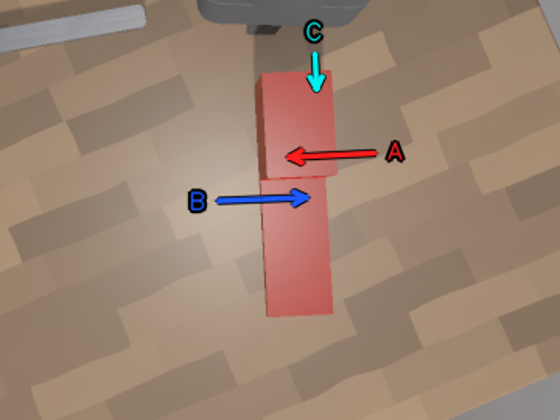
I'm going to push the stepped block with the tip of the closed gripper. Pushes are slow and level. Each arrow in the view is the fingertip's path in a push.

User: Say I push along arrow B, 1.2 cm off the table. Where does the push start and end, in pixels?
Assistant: From [218, 200] to [306, 197]

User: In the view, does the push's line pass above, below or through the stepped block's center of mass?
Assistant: Below it

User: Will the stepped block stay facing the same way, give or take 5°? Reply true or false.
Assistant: false
